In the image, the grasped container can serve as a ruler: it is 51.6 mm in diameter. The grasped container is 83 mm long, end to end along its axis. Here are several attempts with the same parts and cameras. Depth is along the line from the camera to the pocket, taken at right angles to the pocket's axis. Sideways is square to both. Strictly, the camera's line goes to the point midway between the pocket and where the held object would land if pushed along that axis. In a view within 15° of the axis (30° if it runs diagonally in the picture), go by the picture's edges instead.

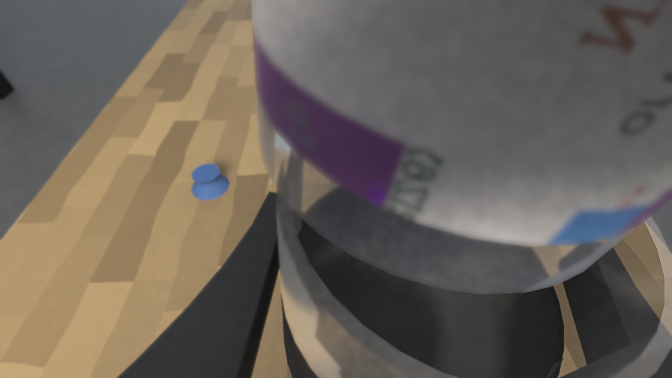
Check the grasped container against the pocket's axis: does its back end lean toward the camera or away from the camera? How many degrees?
away, 3°
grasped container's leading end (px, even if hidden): (426,146)
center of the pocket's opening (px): (465,191)
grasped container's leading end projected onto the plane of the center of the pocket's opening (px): (414,179)

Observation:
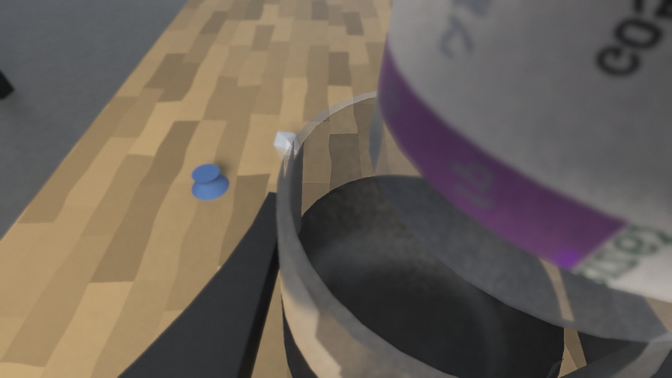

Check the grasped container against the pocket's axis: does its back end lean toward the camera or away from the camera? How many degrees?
toward, 1°
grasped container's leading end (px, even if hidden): (534,168)
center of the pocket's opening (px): (465,191)
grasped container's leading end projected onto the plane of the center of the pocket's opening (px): (511,201)

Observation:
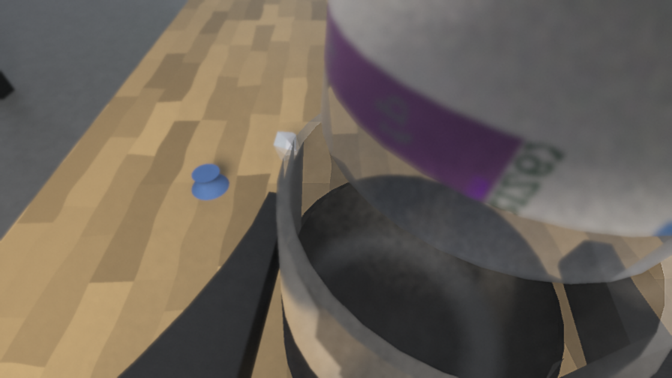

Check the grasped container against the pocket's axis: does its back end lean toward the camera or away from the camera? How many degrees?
0°
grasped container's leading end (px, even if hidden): (484,135)
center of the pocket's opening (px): (465,191)
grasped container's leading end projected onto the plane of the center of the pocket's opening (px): (462,178)

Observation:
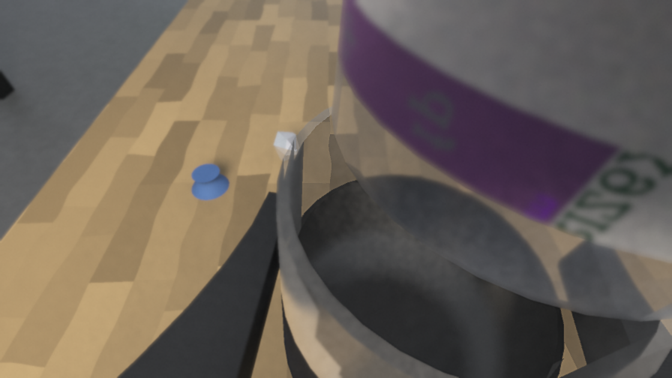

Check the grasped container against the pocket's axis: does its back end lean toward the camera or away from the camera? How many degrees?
0°
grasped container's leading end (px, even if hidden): (515,139)
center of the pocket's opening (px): (465,191)
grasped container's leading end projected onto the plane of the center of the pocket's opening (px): (477,201)

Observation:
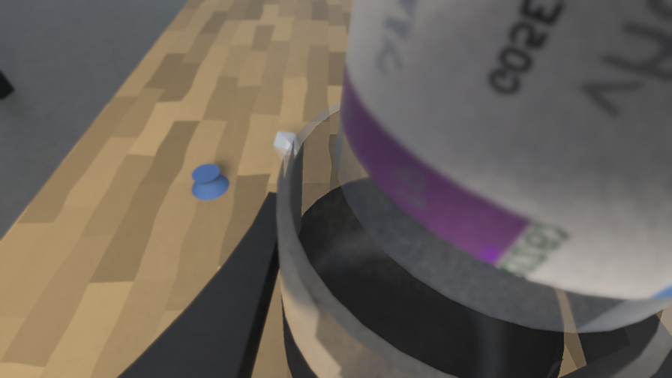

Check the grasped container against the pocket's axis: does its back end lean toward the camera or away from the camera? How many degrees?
0°
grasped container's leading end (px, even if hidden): (490,174)
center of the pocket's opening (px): (465,191)
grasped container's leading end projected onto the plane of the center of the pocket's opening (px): (480,191)

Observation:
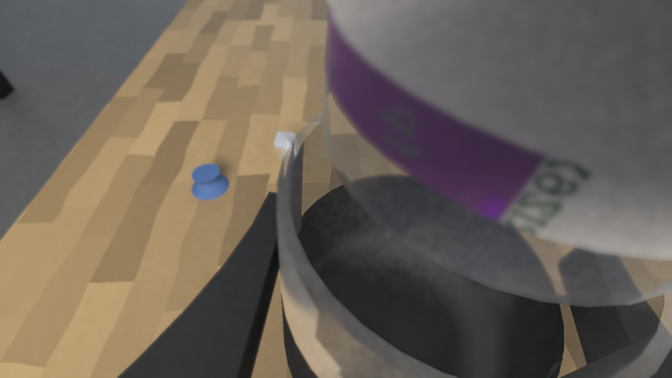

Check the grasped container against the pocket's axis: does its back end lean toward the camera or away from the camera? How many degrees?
0°
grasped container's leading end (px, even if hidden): (492,144)
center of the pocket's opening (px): (465,191)
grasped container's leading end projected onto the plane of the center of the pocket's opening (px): (466,190)

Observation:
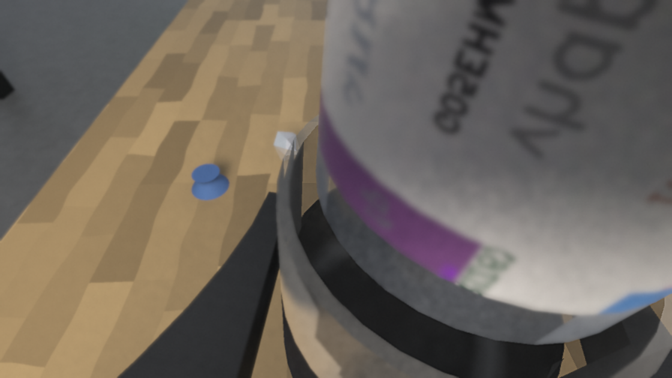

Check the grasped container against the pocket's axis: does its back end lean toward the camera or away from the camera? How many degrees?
0°
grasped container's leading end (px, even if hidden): (467,188)
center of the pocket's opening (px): (465,191)
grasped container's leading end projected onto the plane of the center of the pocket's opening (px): (465,191)
